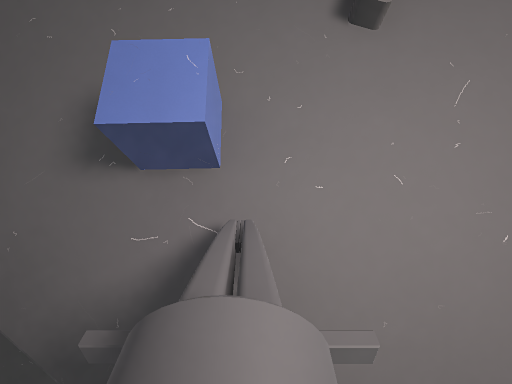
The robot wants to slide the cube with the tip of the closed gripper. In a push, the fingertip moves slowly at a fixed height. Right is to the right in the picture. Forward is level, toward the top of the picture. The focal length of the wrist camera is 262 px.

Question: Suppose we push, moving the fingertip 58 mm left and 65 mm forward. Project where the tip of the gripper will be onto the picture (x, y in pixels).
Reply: [156, 129]

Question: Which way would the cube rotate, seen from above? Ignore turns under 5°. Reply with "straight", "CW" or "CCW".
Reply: CW
